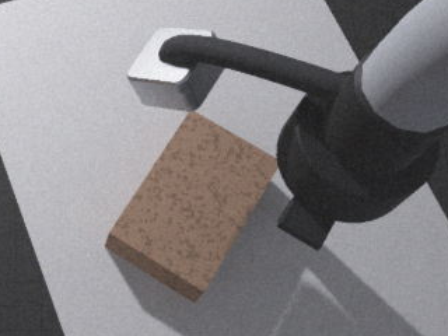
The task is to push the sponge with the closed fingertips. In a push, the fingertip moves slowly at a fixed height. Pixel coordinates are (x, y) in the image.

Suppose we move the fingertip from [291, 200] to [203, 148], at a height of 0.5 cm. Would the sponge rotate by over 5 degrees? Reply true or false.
true
